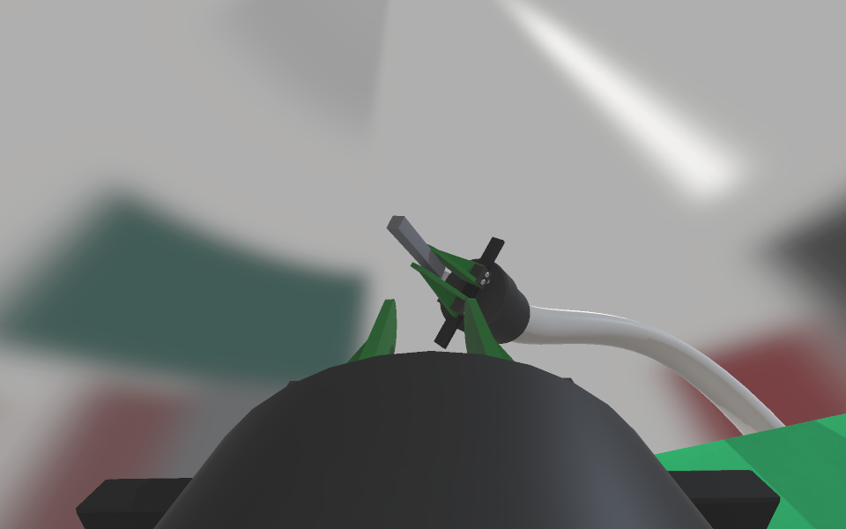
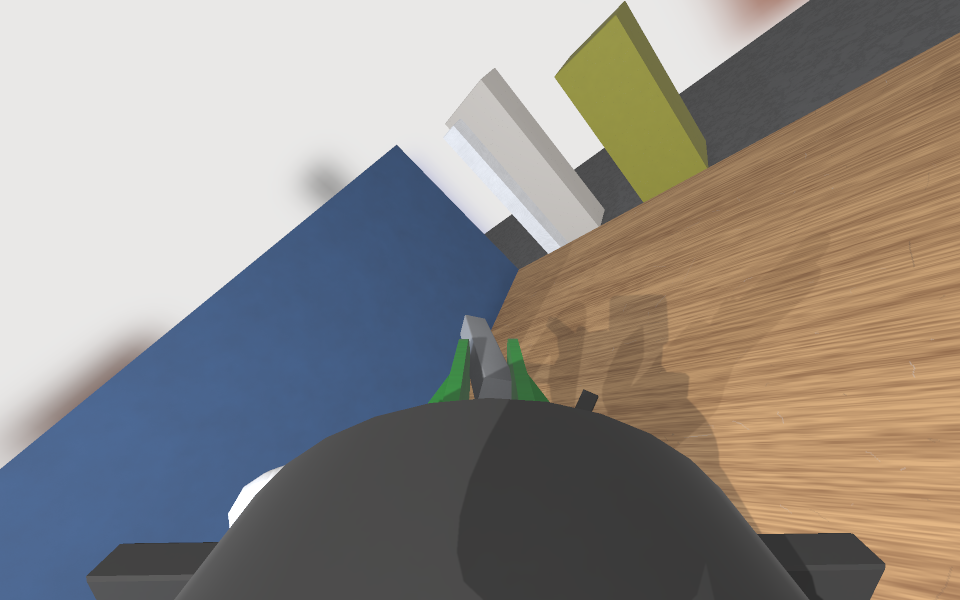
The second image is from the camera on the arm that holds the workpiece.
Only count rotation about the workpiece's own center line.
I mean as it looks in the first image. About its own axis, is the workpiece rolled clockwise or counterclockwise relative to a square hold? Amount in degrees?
15.0 deg counterclockwise
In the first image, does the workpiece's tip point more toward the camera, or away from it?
Toward
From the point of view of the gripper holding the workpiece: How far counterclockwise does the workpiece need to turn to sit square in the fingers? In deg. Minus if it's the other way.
15.0
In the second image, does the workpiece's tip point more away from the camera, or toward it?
Away
